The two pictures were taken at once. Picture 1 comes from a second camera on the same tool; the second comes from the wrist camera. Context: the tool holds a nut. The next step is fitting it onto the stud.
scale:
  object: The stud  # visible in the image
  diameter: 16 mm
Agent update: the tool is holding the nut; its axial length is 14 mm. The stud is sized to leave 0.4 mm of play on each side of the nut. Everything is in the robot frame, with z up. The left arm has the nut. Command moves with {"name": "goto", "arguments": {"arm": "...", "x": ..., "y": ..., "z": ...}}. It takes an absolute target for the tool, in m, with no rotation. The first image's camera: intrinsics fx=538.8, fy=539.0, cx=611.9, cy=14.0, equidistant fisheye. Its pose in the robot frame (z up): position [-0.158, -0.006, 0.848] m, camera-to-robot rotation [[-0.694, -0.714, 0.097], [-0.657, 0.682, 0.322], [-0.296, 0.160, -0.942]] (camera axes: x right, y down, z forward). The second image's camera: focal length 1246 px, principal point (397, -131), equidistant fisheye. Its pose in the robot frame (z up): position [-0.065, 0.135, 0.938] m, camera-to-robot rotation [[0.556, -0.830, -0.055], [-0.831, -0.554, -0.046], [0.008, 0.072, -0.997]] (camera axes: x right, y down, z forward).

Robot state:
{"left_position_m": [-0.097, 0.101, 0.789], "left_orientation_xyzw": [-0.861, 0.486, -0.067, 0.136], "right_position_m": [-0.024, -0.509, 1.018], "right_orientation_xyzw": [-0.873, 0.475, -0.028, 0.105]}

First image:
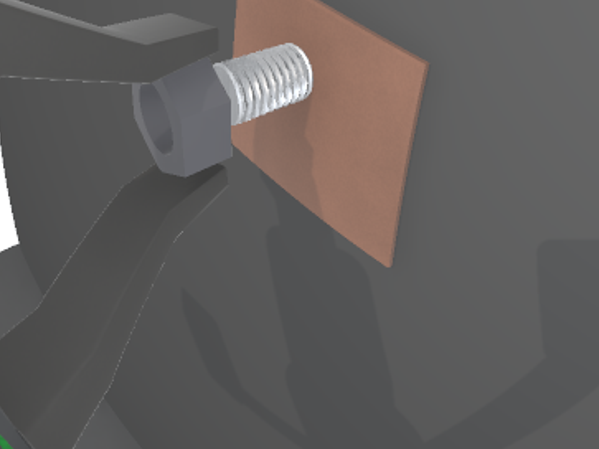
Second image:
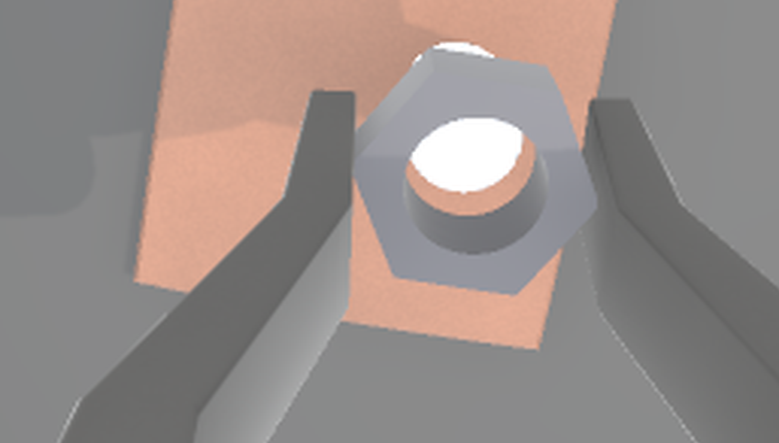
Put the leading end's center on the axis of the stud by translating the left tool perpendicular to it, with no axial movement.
{"name": "goto", "arguments": {"arm": "left", "x": -0.097, "y": 0.101, "z": 0.789}}
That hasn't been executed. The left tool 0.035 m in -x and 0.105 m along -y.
{"name": "goto", "arguments": {"arm": "left", "x": -0.132, "y": -0.004, "z": 0.789}}
